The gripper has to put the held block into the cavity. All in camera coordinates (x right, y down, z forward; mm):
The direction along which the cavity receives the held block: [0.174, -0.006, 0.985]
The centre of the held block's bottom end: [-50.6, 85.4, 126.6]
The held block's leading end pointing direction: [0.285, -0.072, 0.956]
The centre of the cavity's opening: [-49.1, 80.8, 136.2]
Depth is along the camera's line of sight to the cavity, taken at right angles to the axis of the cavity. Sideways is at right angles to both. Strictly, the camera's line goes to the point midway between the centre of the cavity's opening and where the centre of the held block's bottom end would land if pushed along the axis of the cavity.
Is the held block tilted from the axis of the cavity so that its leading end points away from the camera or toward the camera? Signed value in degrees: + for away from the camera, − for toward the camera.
-7
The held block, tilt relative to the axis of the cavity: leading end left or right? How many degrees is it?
Right, 3°
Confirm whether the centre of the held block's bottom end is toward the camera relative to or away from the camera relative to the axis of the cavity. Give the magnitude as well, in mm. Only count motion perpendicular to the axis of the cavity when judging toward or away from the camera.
Away, 3.3 mm
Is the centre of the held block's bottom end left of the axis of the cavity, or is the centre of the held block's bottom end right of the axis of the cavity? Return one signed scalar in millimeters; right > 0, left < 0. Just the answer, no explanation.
3.0
